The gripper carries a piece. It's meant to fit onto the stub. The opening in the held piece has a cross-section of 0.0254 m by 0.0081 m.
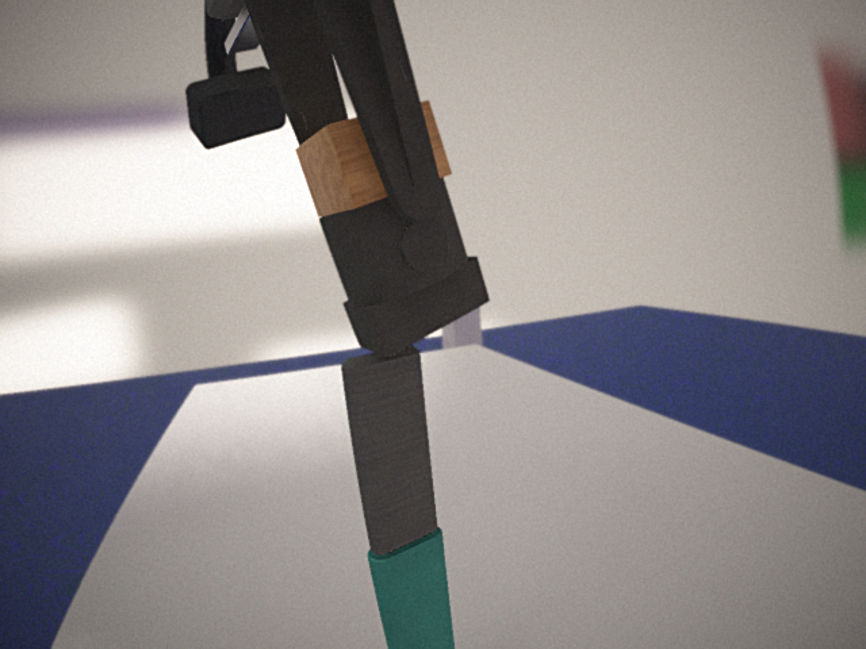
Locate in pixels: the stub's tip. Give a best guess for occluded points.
(380, 352)

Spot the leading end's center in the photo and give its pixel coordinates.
(425, 323)

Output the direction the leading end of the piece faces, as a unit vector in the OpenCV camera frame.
[0.29, 0.90, 0.33]

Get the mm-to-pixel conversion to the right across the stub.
3.6

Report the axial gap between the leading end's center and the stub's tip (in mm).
6 mm

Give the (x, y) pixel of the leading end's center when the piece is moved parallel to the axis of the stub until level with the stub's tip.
(427, 346)

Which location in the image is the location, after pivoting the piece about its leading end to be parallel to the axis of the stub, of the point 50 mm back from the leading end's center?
(410, 144)

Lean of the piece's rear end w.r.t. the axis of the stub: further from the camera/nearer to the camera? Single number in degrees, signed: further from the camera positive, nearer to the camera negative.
-10.3

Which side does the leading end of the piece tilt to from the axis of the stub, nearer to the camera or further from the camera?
further

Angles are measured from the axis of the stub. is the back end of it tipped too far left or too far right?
left

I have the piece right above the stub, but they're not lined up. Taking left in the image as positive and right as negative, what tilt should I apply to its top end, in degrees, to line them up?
-13.5°

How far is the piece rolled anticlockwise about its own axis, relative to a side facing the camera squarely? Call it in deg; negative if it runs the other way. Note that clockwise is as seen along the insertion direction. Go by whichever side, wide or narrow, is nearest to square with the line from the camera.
27.6

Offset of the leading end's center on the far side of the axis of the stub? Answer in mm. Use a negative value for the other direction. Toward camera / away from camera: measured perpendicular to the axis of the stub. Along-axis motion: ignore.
2

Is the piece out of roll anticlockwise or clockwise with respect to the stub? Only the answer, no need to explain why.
clockwise

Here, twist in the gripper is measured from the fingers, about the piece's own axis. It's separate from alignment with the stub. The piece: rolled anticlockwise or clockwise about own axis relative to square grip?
clockwise
